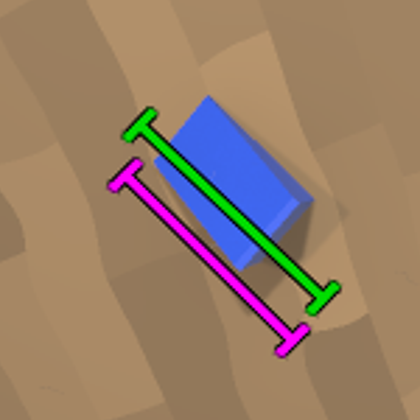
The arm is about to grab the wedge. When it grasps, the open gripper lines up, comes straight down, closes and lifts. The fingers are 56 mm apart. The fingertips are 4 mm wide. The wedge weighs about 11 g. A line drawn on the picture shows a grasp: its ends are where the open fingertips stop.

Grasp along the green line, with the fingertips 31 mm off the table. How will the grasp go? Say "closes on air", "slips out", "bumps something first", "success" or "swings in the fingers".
closes on air
